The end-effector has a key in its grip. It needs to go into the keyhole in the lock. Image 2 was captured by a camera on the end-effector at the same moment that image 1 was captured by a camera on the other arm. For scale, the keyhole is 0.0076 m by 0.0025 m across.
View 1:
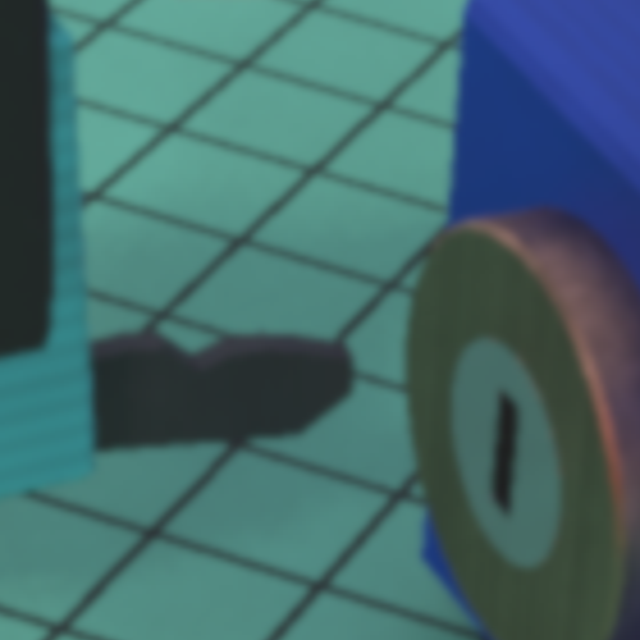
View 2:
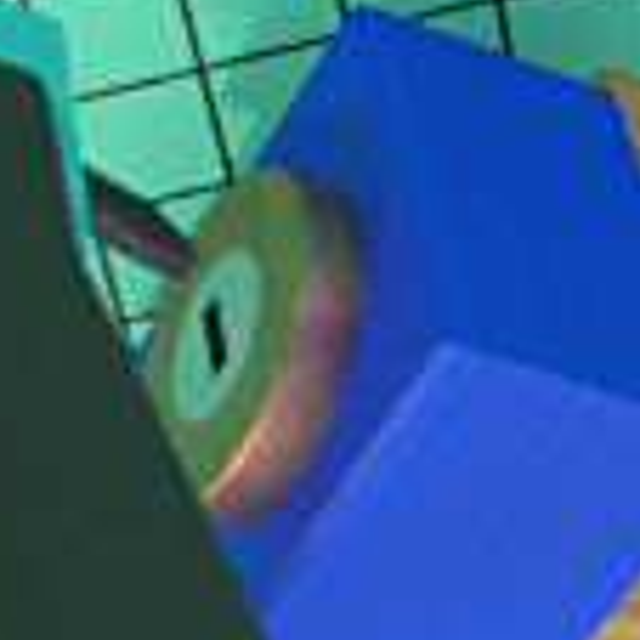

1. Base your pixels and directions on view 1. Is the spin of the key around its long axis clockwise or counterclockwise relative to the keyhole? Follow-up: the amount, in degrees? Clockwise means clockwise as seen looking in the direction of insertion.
3 degrees counterclockwise
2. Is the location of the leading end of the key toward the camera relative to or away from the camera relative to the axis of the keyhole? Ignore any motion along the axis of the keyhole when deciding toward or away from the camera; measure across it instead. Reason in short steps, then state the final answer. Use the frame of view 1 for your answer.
View 1: leading end at [349, 368], keyhole at [505, 453]
View 2: leading end at [187, 263], keyhole at [215, 335]
Let g be the gap along the axis, d the offset away from view 1's camera, and s the offset downward in view 1
s ≈ -6.5 mm
In view 1 it looks 7.5 mm out along the axis: 0.91 g + 0.41 d + 0.01 s = 7.5
In view 2 it looks -4.3 mm across the axis (down is positive): -1.0 d + 0.02 s = -4.3
Solving: g = 6.4 mm, d = 4.2 mm
=> Away
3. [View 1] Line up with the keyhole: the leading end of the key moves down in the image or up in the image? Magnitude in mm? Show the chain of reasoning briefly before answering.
Leading end at [349, 368], keyhole at [505, 453]
Gap along the axis ≈ 6.4 mm
Pushed straight in, it lands at [451, 347]
Its miss has a component of 114.7 px up in the image
Scale that way ≈ 17.59 px/mm
Offset = 114.7 / 17.59 = 6.5 mm
=> 6.5 mm down
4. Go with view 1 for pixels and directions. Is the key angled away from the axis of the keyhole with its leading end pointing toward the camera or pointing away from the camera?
Toward
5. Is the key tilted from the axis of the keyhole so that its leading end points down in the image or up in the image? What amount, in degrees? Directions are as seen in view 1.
7 degrees down
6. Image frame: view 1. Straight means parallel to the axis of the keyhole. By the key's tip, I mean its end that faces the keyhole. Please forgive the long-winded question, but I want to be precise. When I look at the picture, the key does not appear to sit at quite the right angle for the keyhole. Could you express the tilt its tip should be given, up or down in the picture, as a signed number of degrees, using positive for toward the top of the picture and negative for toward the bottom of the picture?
+7°
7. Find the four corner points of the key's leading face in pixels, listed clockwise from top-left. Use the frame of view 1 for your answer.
[346, 342], [354, 360], [353, 393], [345, 375]
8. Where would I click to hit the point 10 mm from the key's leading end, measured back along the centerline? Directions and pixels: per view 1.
[171, 381]
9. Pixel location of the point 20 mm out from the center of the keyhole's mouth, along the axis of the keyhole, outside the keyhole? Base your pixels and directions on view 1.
[172, 526]
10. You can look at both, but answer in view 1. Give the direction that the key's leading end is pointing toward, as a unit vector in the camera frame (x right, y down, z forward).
[0.92, -0.08, 0.37]
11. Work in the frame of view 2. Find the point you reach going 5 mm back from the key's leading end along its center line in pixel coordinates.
[132, 231]
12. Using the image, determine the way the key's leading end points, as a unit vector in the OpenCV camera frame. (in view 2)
[0.81, 0.46, 0.35]
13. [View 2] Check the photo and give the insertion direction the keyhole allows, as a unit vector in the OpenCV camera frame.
[0.92, 0.30, 0.24]
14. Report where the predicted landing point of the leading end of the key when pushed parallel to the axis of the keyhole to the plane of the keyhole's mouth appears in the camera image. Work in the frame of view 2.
[266, 289]
